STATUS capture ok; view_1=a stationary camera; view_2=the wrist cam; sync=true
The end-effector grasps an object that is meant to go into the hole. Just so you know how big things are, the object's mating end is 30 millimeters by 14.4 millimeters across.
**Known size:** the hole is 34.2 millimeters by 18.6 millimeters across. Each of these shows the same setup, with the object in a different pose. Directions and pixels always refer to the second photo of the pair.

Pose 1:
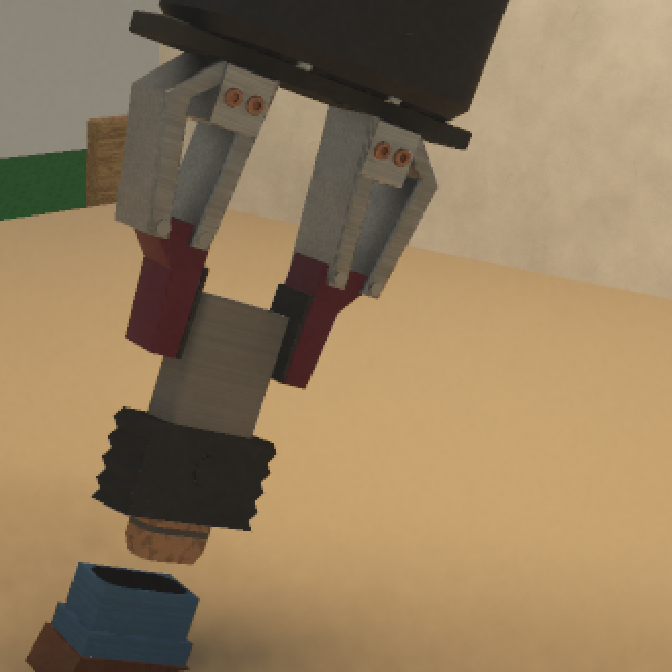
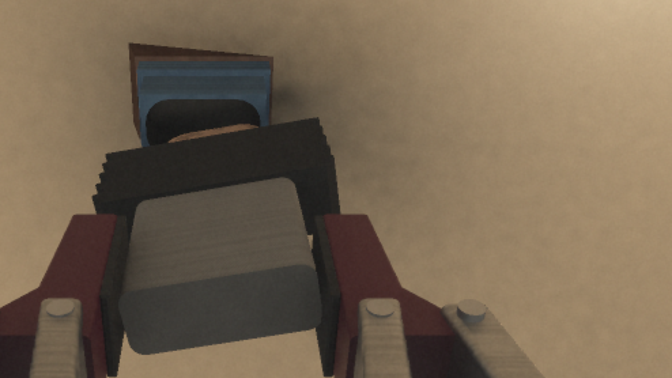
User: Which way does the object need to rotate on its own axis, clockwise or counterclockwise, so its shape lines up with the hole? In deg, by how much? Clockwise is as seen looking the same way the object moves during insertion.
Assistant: 10 degrees clockwise

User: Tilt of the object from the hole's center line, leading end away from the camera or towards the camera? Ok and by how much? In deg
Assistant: 4 degrees away

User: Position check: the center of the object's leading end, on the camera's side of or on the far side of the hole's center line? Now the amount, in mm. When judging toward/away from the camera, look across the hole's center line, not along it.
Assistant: 2 mm to the far side

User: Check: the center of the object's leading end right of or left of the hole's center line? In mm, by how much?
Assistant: 4 mm right

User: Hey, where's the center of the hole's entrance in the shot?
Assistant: [203, 128]

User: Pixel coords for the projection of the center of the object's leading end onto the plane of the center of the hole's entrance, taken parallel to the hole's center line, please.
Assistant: [216, 134]

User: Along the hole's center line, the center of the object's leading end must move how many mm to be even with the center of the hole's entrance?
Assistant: 10 mm

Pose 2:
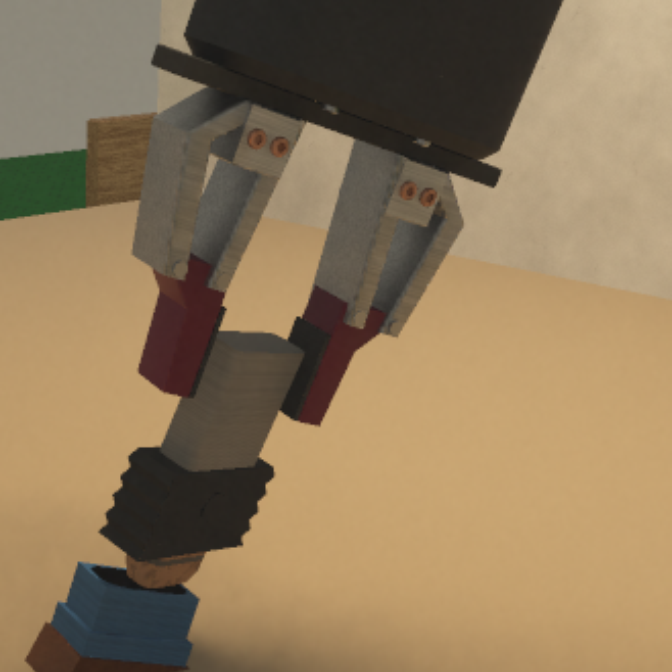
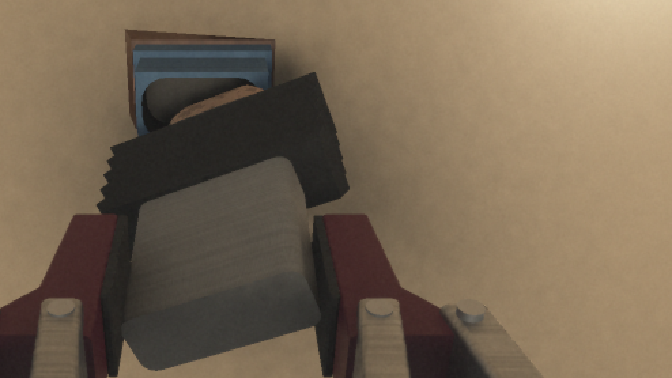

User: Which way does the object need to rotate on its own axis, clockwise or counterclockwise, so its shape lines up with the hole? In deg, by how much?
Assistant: 22 degrees clockwise

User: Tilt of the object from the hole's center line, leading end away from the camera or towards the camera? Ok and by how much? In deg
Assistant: 10 degrees towards

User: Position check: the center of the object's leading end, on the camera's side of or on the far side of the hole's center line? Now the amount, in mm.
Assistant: 0 mm

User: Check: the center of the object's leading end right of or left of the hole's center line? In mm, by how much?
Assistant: 6 mm right

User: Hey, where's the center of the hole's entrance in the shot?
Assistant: [202, 109]

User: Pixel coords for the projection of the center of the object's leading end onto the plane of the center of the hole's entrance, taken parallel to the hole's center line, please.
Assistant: [222, 111]

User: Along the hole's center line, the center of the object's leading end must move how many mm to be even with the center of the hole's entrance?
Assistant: 2 mm

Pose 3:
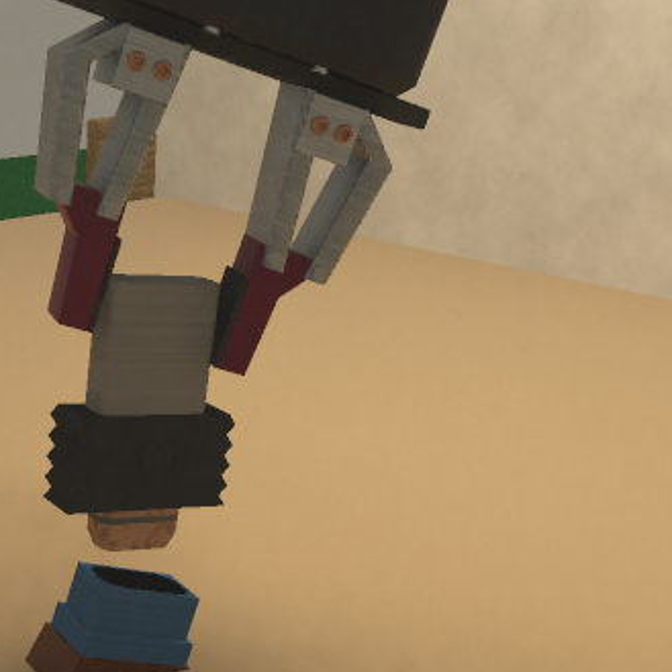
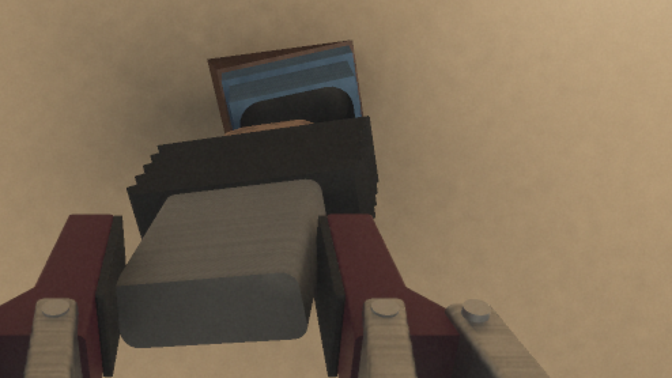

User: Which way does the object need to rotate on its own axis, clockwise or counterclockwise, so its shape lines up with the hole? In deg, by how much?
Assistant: 0 degrees

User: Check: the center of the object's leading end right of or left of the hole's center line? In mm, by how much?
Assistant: 8 mm left

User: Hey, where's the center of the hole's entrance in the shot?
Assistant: [297, 123]

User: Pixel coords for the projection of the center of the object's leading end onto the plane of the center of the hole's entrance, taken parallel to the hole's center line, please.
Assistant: [272, 127]

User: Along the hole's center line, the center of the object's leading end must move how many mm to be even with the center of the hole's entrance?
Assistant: 12 mm
